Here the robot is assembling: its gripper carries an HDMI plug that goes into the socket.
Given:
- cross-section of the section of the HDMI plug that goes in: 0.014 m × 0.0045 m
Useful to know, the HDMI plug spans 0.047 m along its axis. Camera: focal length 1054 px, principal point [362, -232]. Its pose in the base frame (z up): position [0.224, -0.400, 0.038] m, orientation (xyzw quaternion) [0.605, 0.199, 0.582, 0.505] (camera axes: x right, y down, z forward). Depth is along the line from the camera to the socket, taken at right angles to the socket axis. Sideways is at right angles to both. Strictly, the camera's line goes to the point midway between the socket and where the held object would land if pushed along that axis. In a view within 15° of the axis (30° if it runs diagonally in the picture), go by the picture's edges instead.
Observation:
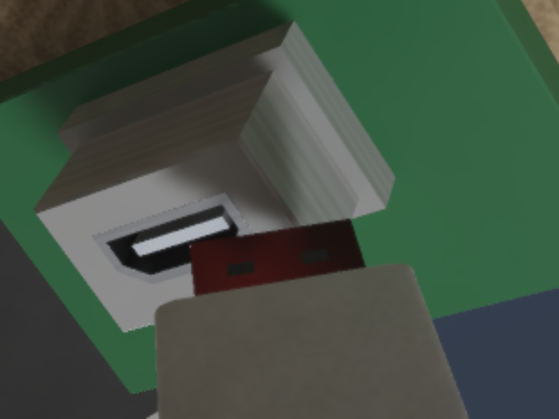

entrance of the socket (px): [176, 243]
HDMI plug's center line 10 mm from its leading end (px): [289, 337]
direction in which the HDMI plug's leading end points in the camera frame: [-0.22, -0.24, 0.94]
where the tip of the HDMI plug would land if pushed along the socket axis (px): [283, 222]
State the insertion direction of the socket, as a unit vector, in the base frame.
[1.00, 0.00, 0.00]
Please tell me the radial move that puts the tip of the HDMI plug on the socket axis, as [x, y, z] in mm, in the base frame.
[0.0, -11.8, -1.3]
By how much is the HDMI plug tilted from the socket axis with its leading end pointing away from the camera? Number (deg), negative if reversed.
16.8
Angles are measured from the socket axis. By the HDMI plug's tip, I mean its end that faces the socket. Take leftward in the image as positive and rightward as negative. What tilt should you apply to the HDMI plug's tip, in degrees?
-21.8°
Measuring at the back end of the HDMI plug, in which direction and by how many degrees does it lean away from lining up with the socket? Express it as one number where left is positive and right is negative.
-21.8°
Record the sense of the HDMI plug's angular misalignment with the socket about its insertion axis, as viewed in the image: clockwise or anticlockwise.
clockwise
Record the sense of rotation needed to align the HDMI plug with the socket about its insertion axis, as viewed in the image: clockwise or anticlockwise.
anticlockwise
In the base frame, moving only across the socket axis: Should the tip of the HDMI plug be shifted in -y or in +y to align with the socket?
-y
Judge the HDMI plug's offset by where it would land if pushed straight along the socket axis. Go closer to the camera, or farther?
Farther.
